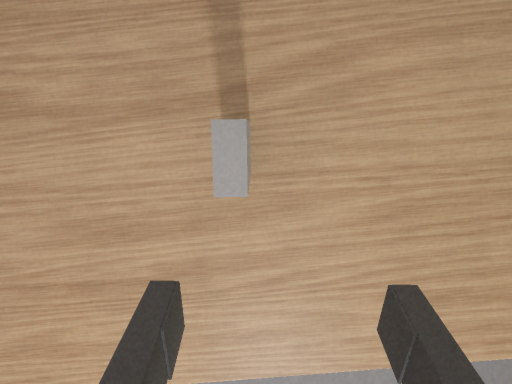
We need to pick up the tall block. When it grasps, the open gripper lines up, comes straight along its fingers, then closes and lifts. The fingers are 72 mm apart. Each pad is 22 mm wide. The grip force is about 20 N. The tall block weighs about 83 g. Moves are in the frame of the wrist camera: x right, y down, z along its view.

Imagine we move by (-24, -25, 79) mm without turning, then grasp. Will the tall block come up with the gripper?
No

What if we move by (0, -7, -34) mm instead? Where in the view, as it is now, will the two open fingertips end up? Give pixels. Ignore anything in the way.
(151, 324) and (434, 329)

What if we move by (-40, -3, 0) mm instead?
(72, 295) and (272, 298)

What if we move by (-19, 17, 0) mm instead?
(130, 351) and (330, 354)

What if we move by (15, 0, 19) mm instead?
(229, 288) and (400, 291)

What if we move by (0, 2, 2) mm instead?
(183, 308) and (379, 312)

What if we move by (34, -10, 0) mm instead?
(275, 276) and (475, 279)

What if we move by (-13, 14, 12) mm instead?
(156, 329) and (337, 332)

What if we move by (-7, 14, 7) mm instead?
(167, 336) and (355, 339)
